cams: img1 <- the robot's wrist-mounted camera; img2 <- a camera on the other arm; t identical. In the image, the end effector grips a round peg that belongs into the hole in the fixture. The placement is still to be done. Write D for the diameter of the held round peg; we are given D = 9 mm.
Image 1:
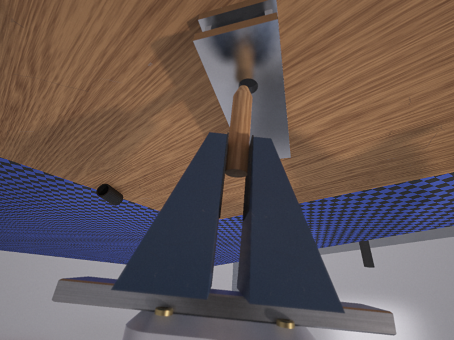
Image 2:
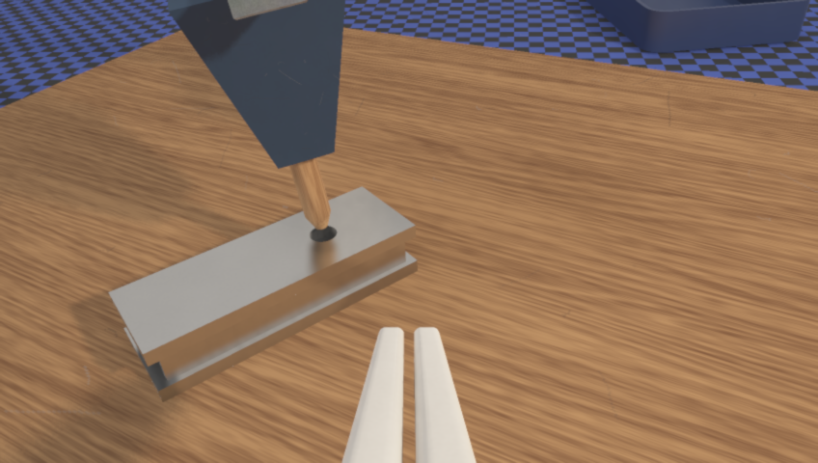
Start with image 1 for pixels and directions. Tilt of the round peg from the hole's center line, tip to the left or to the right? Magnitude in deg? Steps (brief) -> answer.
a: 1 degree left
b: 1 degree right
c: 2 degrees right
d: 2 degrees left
Tip at [243, 88]
30 mm back along its center line: [238, 143]
If it were straight, that would be at [241, 139]
The difference has a component of 2.3 px to the left
At about 2.39 px/mm, that's 2.3 / 2.39 = 1.0 mm
Its back end leans asin(1.0 / 30) = 2° that way, so its tip points to the right
Final answer: c
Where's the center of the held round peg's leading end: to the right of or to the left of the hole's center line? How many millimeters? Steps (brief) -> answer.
Tip at [243, 88], hole at [248, 86]
Gap along the axis ≈ 1.9 mm
Pushed straight in, it lands at [243, 86]
Its miss has a component of 4.5 px to the left
Scale that way ≈ 2.08 px/mm
Offset = 4.5 / 2.08 = 2.2 mm
Final answer: 2.2 mm left
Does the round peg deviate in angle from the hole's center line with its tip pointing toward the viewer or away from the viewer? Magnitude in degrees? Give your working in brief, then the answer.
If it were straight, the round peg would be seen about 41° from end-on
It's seen about 47° from end-on
Its back end leans 47 - 41 = 6° away from the viewer, so its tip points toward the viewer
Final answer: 6 degrees toward
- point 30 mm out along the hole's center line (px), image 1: [246, 136]
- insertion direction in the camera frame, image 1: [0.06, -0.87, 0.49]
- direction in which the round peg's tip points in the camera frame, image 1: [0.09, -0.91, 0.39]
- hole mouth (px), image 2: [323, 233]
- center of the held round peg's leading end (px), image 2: [321, 225]
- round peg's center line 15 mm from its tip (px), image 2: [310, 189]
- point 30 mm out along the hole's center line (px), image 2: [311, 156]
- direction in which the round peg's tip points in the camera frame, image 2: [0.16, 0.80, 0.59]
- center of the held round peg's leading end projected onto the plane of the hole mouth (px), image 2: [322, 230]
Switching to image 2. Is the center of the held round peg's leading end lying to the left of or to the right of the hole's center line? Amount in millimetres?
0.1 mm left
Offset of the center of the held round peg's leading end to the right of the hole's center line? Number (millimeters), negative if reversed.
-0.1
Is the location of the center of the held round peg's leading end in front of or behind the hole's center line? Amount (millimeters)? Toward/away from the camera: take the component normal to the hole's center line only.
2.2 mm behind
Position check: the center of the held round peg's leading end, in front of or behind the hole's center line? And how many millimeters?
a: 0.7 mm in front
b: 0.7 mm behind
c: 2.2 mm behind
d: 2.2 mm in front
c
